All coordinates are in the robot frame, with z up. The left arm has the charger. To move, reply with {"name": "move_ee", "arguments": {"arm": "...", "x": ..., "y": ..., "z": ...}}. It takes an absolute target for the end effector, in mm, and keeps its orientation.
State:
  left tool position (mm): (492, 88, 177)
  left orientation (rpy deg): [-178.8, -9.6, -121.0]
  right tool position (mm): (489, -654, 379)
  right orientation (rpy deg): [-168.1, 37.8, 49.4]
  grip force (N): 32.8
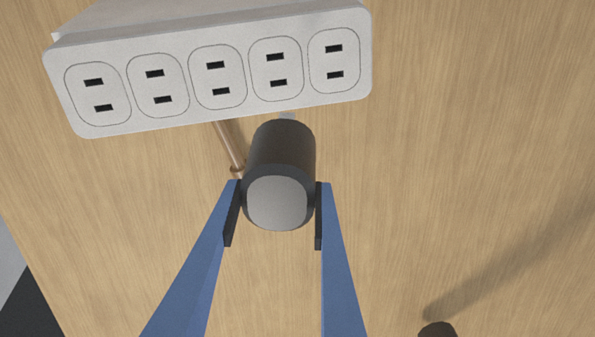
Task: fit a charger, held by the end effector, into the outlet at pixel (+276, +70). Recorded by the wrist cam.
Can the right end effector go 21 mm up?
{"name": "move_ee", "arguments": {"arm": "right", "x": 489, "y": -654, "z": 400}}
